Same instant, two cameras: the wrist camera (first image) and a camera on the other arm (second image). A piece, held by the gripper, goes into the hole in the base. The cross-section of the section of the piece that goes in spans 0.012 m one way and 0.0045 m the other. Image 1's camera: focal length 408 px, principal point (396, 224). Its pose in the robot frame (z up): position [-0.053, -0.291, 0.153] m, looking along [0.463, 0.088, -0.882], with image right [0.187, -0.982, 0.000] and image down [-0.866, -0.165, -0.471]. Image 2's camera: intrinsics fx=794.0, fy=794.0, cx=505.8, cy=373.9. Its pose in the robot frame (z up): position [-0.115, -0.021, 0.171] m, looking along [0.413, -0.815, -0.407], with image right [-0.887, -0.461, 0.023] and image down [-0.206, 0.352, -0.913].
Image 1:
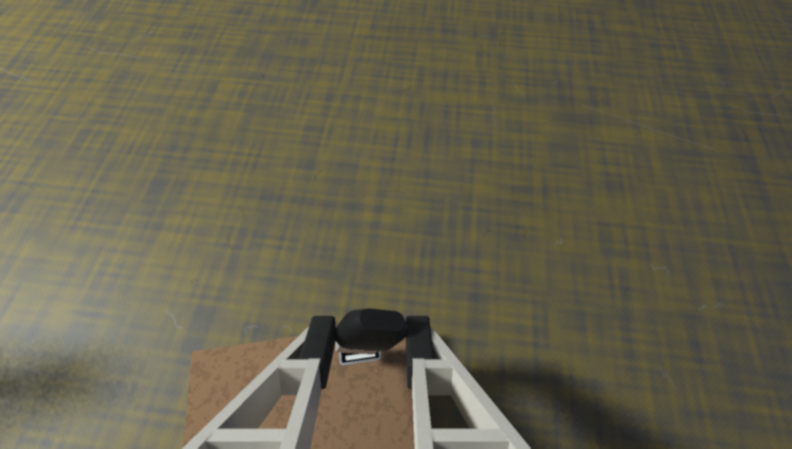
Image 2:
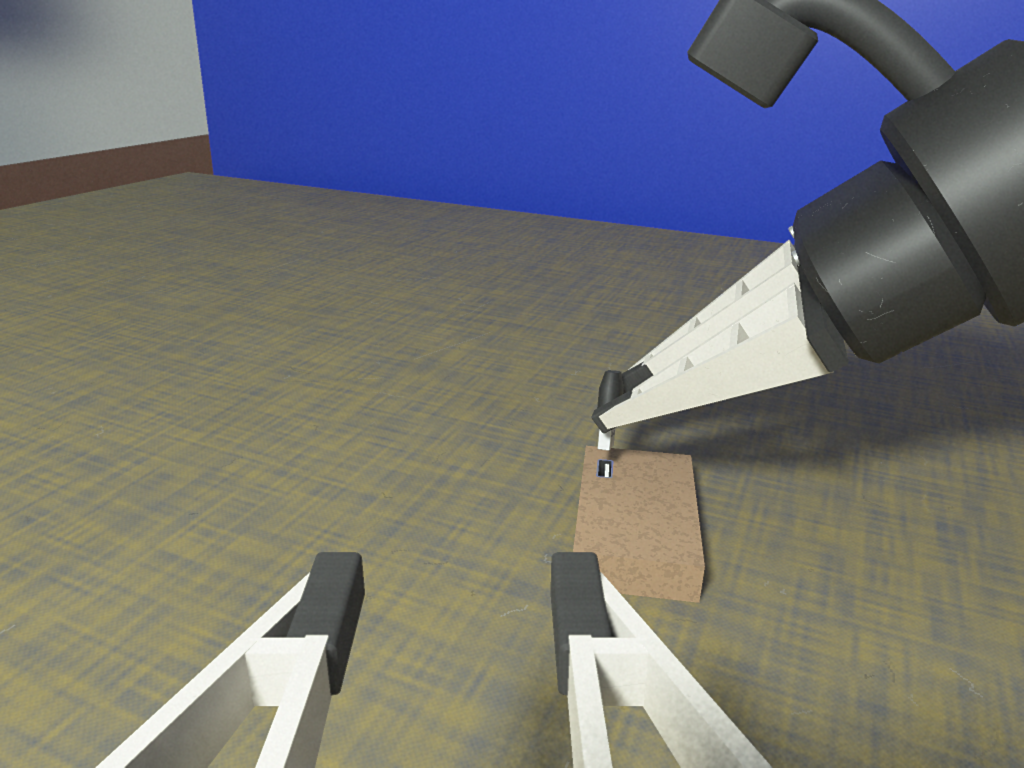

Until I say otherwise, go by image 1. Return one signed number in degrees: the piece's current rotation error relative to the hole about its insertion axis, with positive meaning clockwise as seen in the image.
8
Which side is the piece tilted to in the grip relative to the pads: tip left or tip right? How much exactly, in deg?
left, 19°
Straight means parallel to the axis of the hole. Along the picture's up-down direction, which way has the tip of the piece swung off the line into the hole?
Downward
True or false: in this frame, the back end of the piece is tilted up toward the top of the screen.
True
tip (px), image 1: (354, 346)
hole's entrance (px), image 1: (359, 352)
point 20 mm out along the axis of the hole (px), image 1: (354, 339)
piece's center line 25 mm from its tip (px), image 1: (378, 324)
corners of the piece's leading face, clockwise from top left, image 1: (336, 337), (373, 340), (373, 354), (335, 352)
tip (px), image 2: (605, 447)
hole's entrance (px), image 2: (604, 468)
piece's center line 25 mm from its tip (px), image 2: (612, 382)
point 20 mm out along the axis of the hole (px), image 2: (608, 422)
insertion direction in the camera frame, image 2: [-0.02, 0.91, 0.41]
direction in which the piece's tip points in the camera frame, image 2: [-0.08, 0.99, 0.09]
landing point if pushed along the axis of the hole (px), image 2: (603, 469)
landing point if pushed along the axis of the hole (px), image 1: (357, 352)
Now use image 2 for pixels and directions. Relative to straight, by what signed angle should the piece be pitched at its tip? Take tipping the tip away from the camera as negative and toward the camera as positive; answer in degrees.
-19°
